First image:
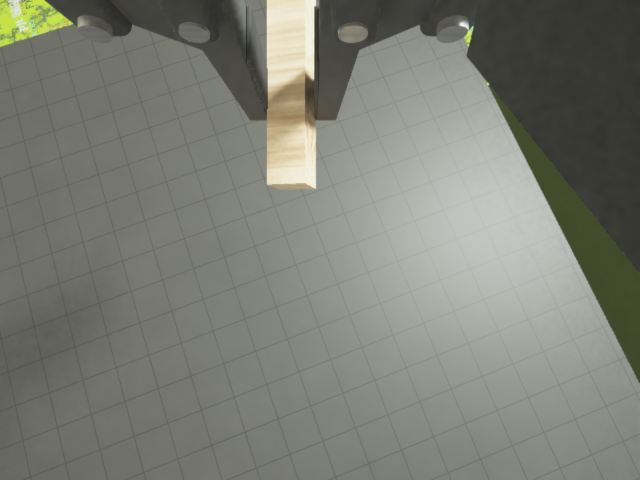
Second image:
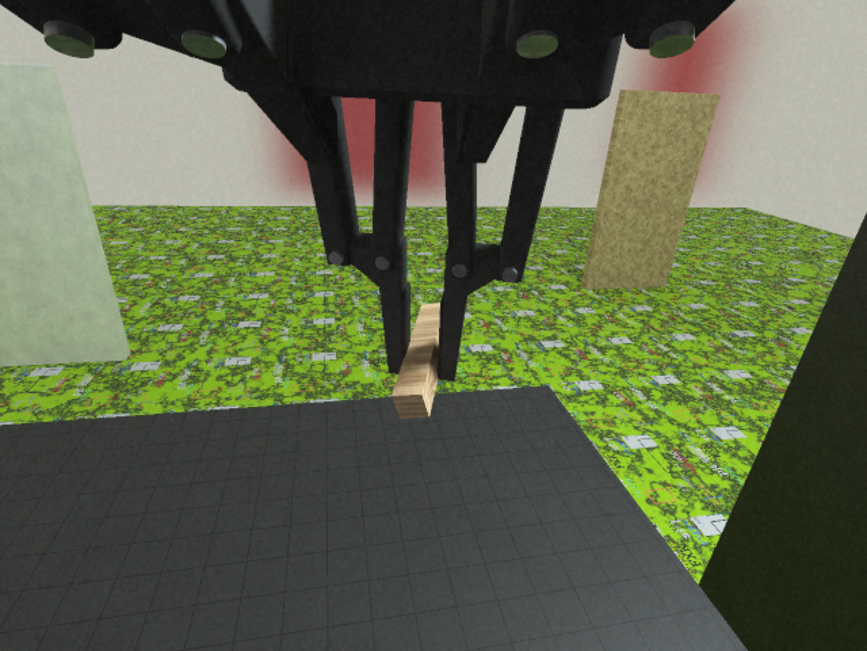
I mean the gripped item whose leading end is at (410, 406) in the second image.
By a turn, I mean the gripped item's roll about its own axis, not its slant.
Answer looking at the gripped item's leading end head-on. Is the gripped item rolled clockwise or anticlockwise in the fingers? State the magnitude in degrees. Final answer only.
15° anticlockwise

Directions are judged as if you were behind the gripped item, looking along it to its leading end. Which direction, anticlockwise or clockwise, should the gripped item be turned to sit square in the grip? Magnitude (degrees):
15° anticlockwise

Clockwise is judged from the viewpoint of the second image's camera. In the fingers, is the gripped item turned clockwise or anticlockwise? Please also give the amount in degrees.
15° anticlockwise

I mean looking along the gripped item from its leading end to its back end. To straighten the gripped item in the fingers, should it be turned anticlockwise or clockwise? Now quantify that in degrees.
15° clockwise
